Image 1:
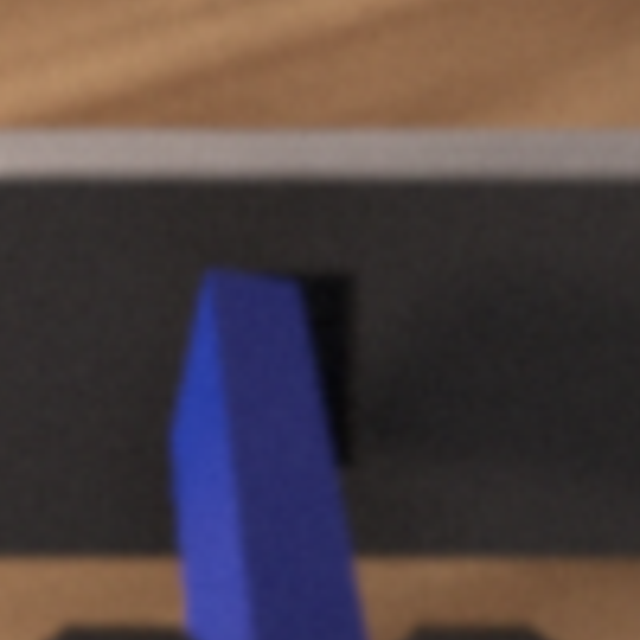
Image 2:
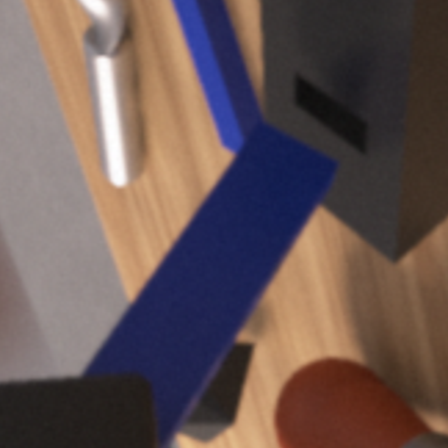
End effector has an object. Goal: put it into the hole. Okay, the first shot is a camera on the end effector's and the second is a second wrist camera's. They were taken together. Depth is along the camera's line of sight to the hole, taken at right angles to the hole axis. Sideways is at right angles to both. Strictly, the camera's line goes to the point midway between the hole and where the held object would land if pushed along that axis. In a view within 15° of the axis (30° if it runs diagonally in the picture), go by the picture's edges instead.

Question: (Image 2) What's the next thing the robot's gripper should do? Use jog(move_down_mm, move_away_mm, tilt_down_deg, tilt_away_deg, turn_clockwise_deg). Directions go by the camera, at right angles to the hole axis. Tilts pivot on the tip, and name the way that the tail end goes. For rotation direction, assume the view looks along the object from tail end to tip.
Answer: jog(-1.1, -4.2, -14, 12, -11)
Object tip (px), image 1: (234, 360)
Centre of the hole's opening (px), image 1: (306, 370)
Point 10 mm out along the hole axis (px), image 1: (309, 389)
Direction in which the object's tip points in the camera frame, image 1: [-0.06, -0.15, 0.99]
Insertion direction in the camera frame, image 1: [0.00, 0.16, 0.99]
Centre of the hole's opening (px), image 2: (329, 113)
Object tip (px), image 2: (295, 153)
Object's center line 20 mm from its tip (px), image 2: (213, 276)
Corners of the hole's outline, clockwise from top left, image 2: (294, 71), (367, 123), (366, 156), (295, 104)
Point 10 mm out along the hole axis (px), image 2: (269, 161)
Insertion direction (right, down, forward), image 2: [0.78, -0.50, 0.38]
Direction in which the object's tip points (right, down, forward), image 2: [0.56, -0.57, 0.60]
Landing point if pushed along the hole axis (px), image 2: (323, 131)
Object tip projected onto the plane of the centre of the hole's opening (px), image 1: (235, 352)

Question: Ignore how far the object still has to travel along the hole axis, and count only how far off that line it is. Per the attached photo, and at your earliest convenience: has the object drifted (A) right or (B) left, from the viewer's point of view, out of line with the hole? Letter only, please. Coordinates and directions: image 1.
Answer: B

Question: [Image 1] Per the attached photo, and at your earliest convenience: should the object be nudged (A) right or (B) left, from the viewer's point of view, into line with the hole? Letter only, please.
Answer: A

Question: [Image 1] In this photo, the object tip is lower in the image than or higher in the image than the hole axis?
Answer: Higher
